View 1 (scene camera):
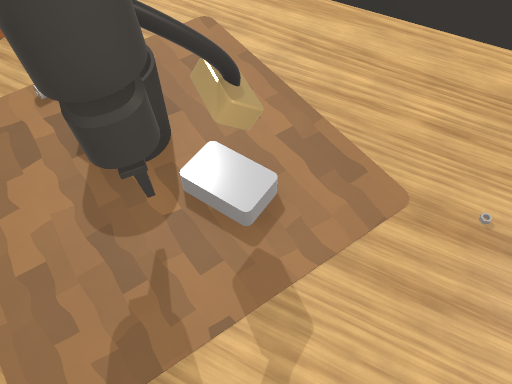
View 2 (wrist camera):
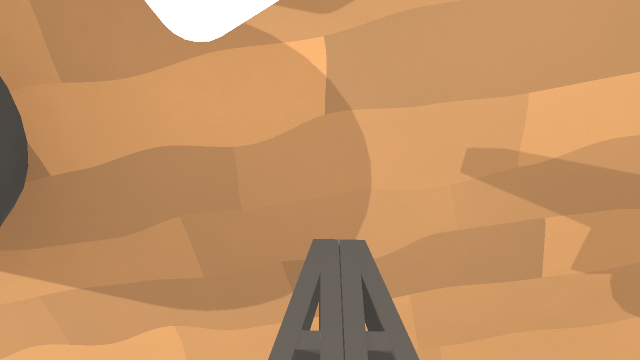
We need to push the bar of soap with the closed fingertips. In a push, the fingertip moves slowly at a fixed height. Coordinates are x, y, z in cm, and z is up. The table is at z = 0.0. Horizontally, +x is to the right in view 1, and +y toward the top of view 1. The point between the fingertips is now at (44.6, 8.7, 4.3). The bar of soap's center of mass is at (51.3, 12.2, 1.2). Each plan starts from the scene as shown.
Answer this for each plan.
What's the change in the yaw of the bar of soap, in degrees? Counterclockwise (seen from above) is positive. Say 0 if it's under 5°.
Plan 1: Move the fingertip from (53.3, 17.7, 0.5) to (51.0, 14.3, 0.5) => 13
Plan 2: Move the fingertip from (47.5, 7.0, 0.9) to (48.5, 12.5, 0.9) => -22
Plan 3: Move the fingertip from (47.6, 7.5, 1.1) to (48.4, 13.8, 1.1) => -30
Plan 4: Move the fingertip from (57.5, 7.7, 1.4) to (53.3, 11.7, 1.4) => 9
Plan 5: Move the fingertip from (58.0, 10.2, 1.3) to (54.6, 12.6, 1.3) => 15
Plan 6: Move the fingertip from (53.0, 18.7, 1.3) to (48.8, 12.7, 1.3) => 41
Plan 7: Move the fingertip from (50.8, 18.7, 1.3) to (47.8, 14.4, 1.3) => 30
